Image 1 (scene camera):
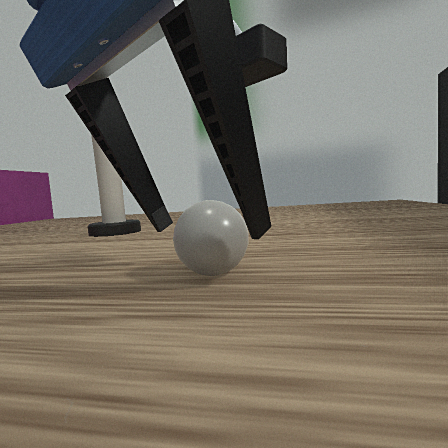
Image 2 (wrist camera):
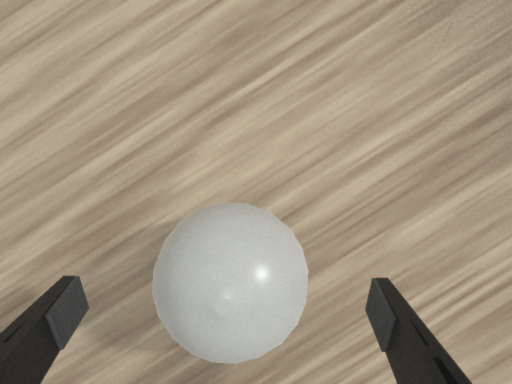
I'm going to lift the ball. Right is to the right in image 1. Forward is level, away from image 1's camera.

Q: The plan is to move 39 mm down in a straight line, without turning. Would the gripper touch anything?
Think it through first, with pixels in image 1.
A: Path of the gripper's tip: (205, 229) to (209, 282)
Height above the table: 34 mm to -6 mm
After 32 mm, a finger hits the table at (163, 268).
Answer: Yes.
